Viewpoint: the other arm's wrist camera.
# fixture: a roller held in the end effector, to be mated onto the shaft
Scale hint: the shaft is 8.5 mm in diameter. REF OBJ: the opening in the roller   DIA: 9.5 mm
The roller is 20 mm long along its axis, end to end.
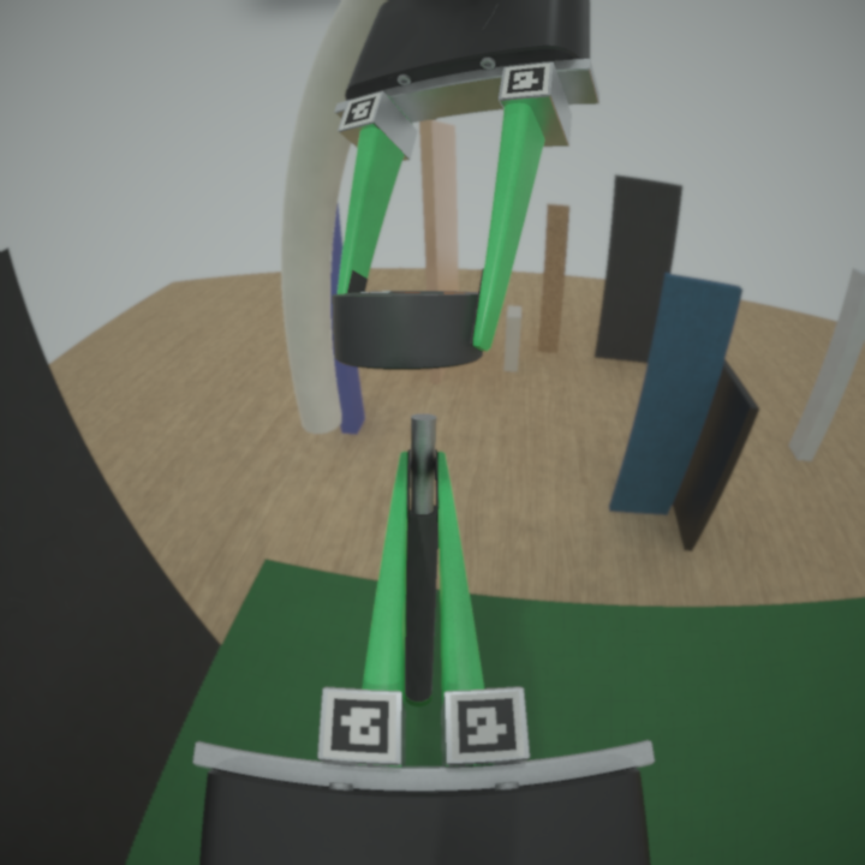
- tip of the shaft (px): (423, 416)
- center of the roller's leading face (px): (408, 355)
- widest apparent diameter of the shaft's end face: 25 px
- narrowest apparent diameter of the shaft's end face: 7 px
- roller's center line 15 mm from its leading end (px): (408, 308)
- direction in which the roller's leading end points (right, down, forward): [0.00, 0.94, 0.34]
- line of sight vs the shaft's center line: 75°
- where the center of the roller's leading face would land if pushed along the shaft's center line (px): (407, 418)
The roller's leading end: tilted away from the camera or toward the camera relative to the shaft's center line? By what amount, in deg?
away, 3°
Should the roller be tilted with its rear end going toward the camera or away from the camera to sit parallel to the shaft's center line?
away
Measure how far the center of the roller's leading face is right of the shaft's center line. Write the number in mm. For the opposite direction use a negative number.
-5.3
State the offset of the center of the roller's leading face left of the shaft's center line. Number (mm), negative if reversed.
5.3
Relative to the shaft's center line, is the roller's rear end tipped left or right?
left
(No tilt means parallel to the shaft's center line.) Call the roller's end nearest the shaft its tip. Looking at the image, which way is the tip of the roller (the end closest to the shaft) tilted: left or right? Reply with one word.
right
